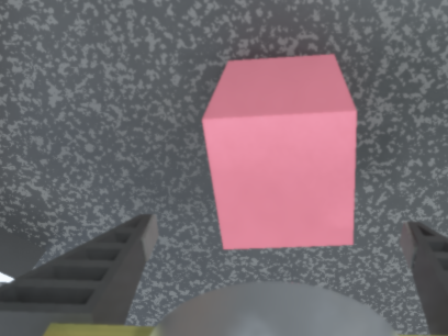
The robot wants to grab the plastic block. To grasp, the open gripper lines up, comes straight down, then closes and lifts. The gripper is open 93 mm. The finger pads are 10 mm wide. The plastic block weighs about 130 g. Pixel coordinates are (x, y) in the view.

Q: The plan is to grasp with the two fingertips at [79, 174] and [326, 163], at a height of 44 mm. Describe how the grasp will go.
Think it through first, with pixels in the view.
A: Way in: a finger hits the plastic block at [334, 178].
Answer: A finger hits the plastic block on the way in.
